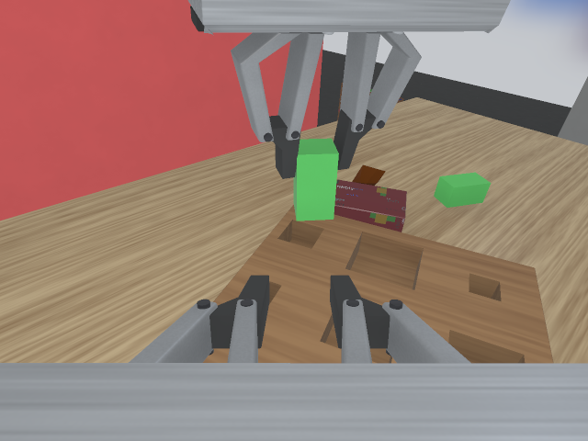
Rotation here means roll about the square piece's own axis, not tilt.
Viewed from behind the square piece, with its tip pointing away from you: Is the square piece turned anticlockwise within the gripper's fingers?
No
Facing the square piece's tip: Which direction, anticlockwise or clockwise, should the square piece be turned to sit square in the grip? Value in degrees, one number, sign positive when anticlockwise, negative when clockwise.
-18
